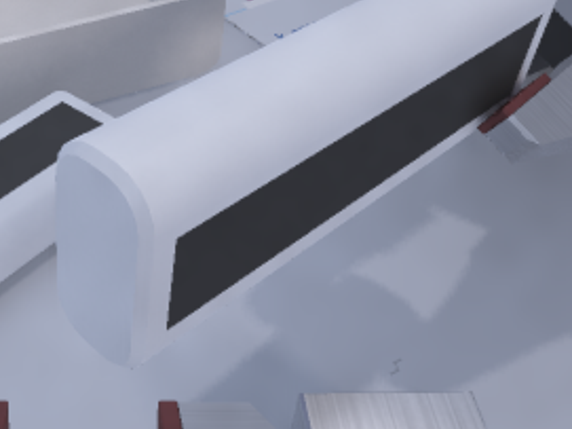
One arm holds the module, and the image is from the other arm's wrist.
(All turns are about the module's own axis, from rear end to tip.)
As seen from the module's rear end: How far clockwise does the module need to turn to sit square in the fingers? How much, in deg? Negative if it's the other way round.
-28
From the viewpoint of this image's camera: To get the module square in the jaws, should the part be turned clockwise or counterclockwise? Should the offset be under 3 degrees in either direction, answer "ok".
Clockwise
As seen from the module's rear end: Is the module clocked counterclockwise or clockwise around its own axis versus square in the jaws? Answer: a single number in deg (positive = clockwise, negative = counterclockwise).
28
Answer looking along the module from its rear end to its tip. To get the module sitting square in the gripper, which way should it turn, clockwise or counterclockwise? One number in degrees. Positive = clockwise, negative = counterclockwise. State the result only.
-28
